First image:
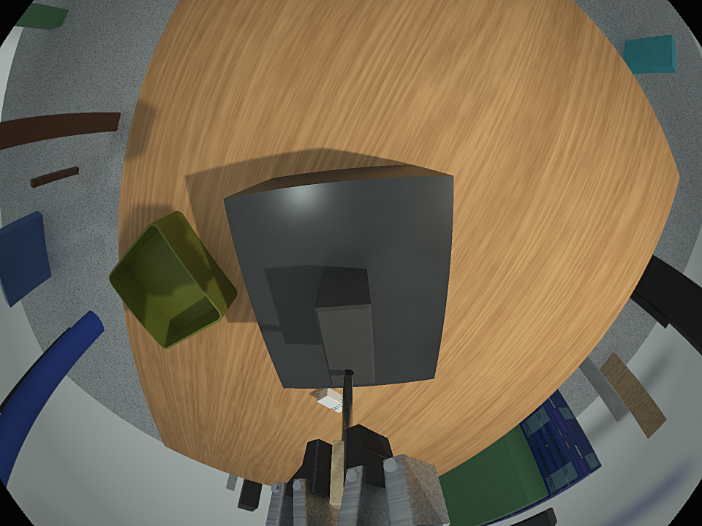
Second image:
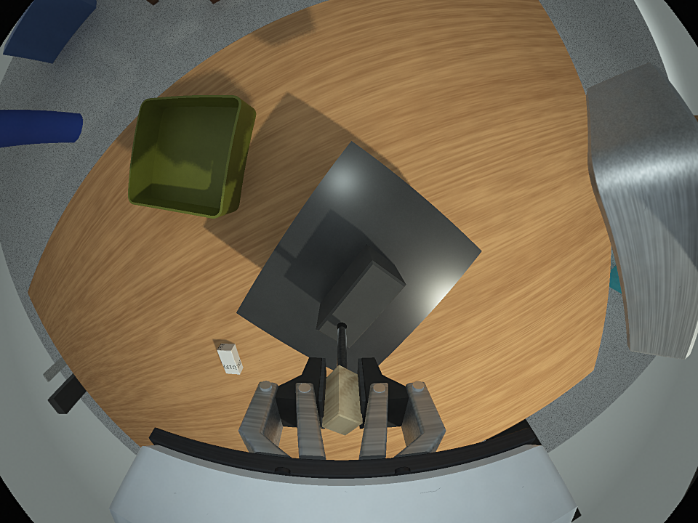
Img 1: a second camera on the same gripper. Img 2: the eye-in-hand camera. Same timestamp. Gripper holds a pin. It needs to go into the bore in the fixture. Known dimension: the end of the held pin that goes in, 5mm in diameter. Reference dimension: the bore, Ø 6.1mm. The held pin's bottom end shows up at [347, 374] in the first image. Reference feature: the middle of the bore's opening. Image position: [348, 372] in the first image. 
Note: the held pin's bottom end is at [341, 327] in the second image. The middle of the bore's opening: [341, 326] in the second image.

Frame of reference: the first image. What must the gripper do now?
It's lined up and straight, so slide it straight in.
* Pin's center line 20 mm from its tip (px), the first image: [347, 405]
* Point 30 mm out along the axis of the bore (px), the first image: [347, 420]
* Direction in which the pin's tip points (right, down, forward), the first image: [0.00, -0.42, 0.91]
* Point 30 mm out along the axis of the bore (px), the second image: [341, 358]
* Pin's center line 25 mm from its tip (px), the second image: [341, 353]
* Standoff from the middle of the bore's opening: 2 mm
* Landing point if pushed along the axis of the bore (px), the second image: [341, 326]
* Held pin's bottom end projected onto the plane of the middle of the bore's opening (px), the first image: [347, 372]
